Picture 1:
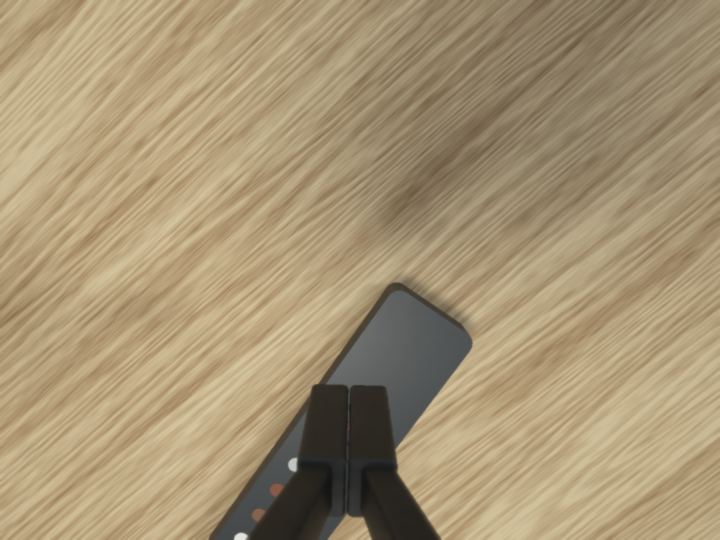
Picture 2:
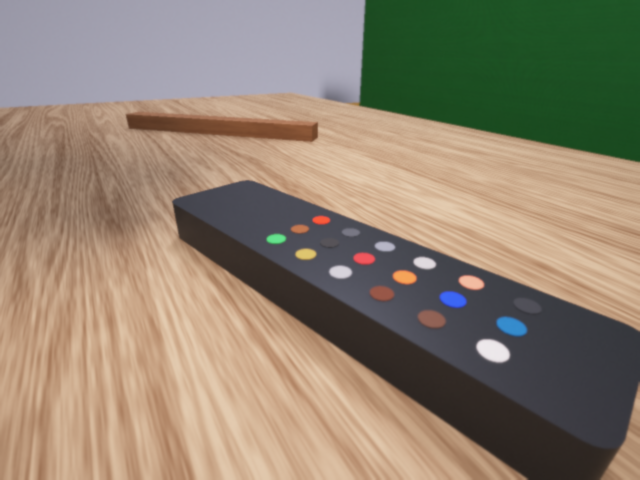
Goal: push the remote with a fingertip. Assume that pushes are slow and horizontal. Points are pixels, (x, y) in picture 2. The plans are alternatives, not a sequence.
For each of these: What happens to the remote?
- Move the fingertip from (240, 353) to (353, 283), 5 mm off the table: It slides, and turns counterclockwise by about 20° (seen from above).
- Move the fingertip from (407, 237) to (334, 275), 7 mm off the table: It slides along with almost no turn.
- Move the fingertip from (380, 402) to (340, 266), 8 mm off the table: It slides, and turns counterclockwise by about 15° (seen from above).
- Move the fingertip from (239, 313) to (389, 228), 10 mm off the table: It slides, and turns clockwise by about 40° (seen from above).
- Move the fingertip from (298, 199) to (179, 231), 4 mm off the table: It slides, and turns counterclockwise by about 25° (seen from above).
